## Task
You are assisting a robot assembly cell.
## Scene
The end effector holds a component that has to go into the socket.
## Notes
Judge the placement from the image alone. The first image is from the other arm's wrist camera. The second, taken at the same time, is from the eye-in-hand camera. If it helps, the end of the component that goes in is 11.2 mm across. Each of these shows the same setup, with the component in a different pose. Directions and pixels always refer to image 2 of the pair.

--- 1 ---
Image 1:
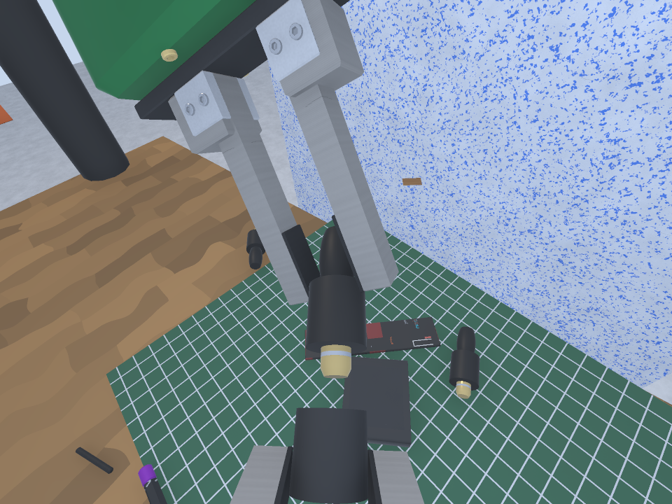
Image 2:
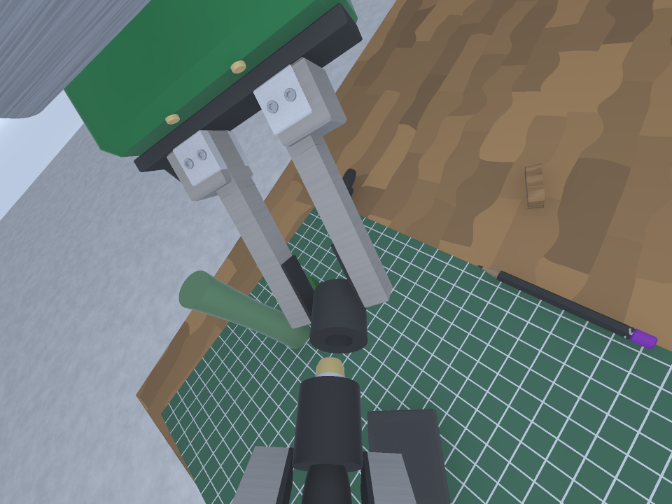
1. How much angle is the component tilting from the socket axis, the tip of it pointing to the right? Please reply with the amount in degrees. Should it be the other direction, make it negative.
-1
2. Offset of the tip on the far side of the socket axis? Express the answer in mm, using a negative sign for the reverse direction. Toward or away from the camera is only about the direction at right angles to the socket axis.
-3.1
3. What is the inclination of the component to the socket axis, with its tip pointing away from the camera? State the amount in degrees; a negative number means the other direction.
1
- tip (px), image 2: (330, 361)
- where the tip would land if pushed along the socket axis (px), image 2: (331, 337)
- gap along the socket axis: 10.4 mm

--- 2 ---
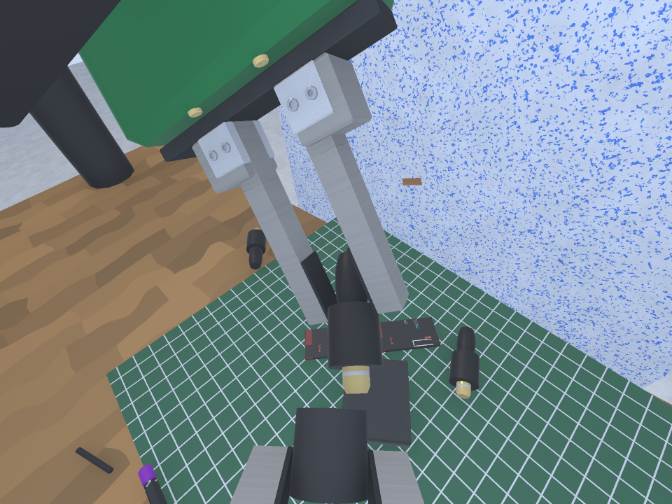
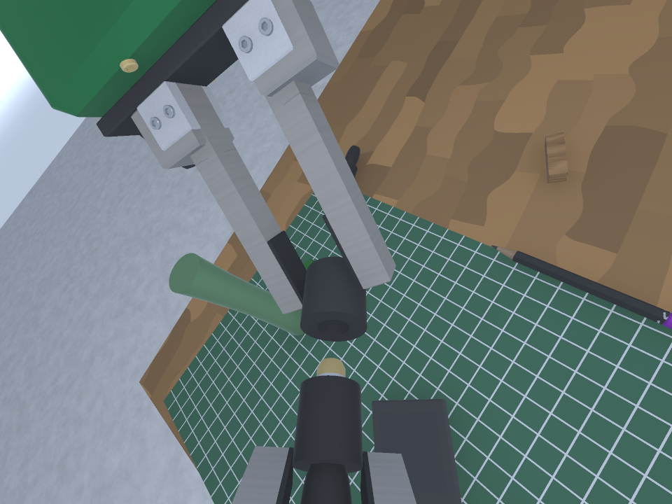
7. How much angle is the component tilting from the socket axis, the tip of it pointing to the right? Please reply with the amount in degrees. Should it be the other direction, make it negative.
-1
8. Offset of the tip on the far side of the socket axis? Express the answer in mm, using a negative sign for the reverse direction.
17.1
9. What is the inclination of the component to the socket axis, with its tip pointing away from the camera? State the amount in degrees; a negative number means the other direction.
5
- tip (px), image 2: (331, 362)
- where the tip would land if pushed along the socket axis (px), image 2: (332, 346)
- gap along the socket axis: 6.9 mm

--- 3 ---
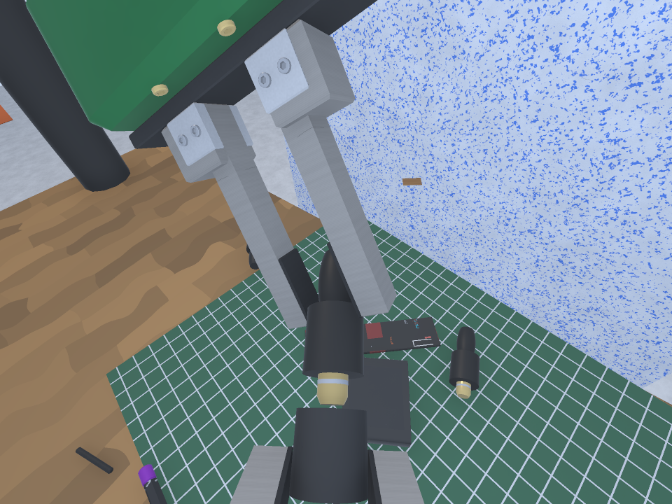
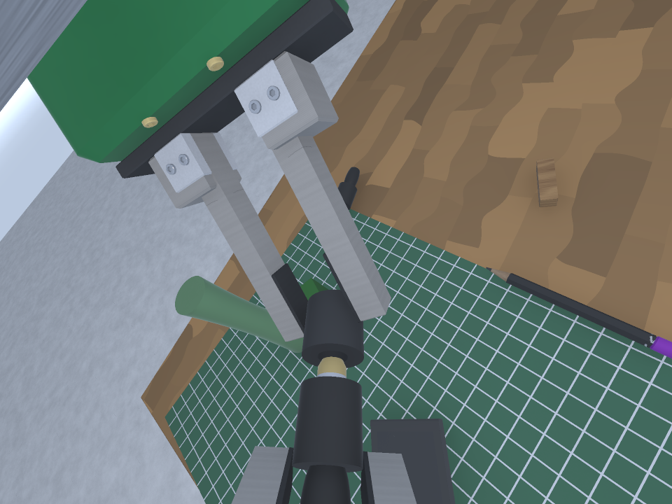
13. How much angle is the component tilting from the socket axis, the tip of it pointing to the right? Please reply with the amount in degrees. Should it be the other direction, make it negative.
0
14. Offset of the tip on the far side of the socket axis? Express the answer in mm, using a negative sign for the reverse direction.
0.0
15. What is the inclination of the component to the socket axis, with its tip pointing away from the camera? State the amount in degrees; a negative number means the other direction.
0
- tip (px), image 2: (332, 361)
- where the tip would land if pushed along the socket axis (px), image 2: (332, 357)
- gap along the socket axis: 1.6 mm

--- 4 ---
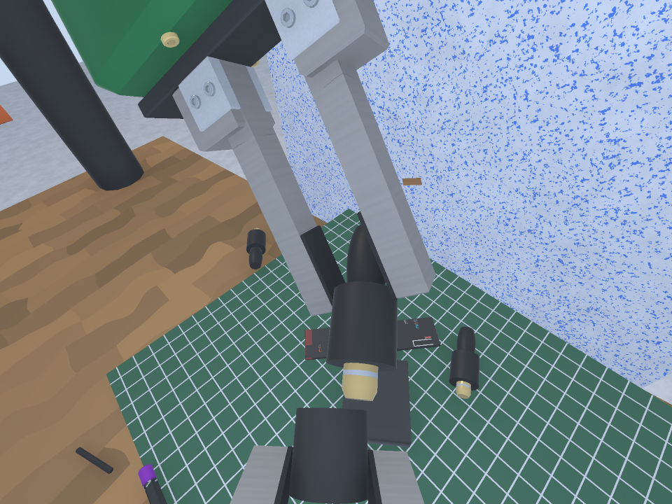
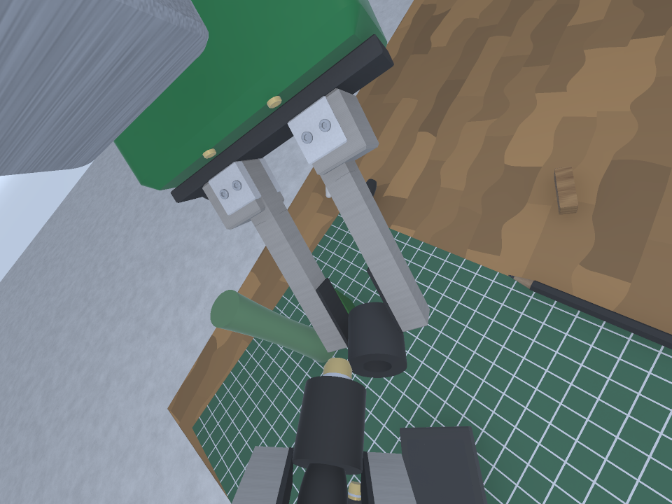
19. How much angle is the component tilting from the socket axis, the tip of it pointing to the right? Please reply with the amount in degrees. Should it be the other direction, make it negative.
4
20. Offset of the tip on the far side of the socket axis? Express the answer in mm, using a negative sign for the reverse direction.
-9.6
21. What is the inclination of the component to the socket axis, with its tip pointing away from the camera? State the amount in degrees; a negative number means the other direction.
0
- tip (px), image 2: (338, 362)
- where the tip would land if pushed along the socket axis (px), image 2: (339, 356)
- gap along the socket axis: 2.5 mm

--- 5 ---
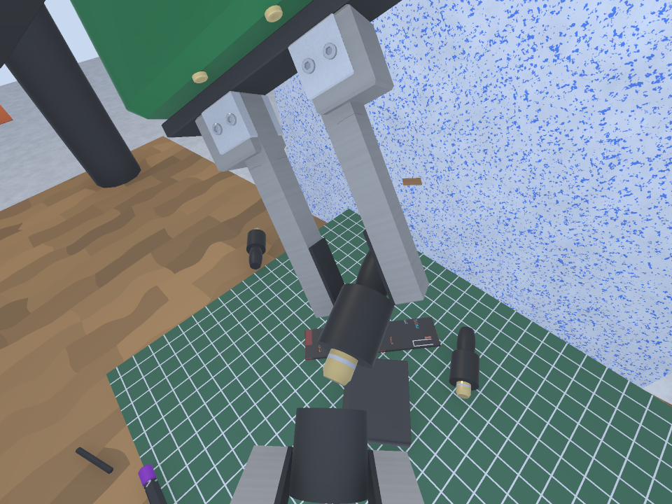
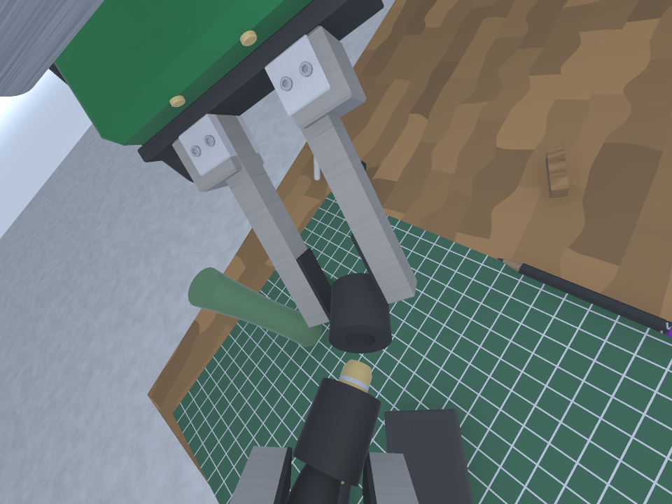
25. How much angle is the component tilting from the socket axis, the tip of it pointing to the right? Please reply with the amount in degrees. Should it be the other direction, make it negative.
20
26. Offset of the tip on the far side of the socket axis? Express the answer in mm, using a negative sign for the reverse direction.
0.3
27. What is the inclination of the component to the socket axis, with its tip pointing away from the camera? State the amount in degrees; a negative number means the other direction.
-8
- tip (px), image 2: (360, 364)
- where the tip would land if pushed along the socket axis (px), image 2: (359, 340)
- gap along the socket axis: 9.6 mm

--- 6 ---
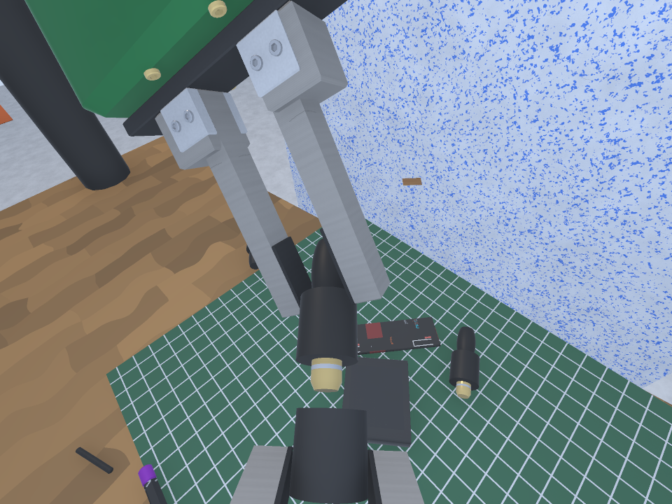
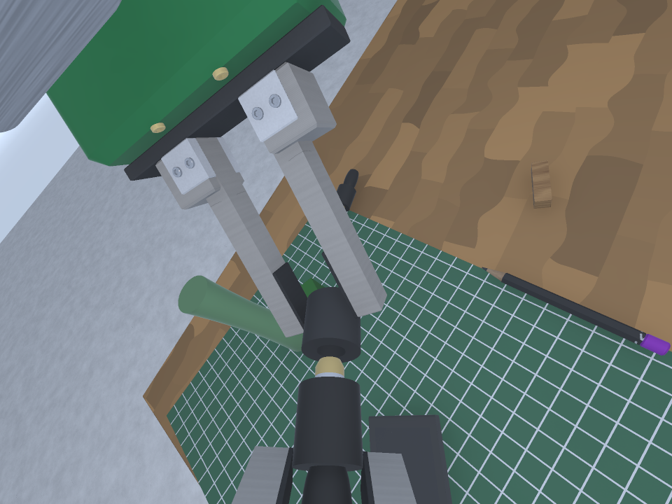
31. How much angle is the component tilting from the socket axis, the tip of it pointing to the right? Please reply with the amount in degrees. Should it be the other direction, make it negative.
-2
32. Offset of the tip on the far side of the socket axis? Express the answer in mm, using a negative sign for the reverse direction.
-4.3
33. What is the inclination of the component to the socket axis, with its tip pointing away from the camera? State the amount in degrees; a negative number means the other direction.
-1
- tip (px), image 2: (329, 360)
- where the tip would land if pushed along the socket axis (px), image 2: (330, 346)
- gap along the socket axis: 5.8 mm
